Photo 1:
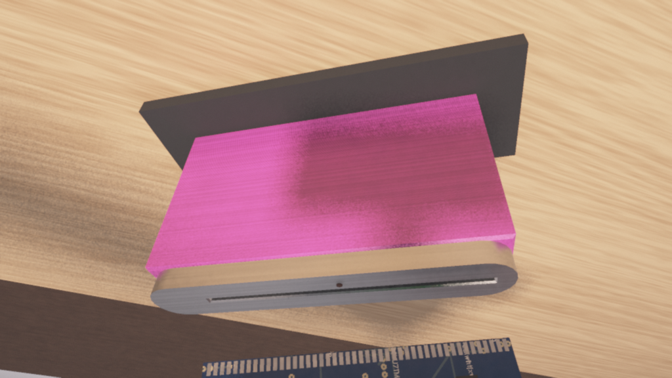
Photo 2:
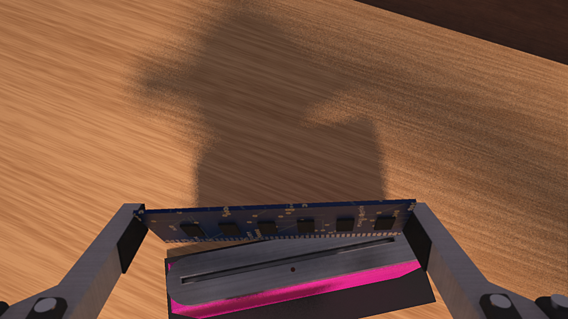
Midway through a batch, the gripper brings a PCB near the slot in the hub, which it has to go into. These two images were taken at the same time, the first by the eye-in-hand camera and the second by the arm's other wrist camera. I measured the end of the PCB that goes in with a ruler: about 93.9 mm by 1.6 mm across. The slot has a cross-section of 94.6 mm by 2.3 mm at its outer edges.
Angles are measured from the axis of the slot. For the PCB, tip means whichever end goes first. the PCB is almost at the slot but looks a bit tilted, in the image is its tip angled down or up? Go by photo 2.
its tip is angled down.
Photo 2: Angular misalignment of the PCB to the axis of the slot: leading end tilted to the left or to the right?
right
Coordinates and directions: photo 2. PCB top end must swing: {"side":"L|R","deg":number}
{"side":"R","deg":6}
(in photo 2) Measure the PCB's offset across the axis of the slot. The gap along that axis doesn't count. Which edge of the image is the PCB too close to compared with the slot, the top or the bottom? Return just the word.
top
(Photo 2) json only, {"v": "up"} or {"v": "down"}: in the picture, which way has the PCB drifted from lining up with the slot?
{"v": "up"}
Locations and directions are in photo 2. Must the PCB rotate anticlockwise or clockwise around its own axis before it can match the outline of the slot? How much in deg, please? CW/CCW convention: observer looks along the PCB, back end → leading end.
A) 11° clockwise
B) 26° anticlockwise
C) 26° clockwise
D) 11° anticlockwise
D
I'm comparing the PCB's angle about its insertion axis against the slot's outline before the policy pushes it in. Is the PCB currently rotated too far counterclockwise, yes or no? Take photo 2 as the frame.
No.
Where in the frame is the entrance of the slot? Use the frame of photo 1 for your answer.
[342, 291]
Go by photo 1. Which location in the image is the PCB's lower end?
[356, 350]
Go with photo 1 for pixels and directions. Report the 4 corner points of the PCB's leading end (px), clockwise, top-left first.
[211, 361], [501, 337], [500, 339], [212, 363]
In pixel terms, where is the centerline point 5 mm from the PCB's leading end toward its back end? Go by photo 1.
[358, 367]
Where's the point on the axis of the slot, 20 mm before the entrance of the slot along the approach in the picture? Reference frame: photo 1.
[340, 354]
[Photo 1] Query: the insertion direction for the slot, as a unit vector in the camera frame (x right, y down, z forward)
[0.04, -0.76, 0.65]
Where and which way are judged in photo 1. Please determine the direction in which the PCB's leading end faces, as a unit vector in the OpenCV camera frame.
[-0.07, -0.81, 0.59]
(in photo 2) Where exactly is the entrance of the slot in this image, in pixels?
[290, 259]
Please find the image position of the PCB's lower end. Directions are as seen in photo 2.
[280, 237]
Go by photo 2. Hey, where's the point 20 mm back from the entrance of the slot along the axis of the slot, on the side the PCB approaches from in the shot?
[292, 249]
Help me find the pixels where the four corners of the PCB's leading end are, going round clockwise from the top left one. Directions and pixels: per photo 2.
[172, 239], [392, 231], [393, 235], [171, 243]
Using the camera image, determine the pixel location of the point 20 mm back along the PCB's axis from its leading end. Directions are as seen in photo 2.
[274, 219]
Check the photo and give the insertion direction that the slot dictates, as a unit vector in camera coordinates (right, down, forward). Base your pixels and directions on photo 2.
[-0.02, 0.41, 0.91]
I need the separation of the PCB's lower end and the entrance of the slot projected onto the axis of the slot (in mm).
16.8
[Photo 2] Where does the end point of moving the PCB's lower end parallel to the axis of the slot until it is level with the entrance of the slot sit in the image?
[279, 246]
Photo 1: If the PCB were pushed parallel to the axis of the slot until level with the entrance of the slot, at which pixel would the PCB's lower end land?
[357, 299]
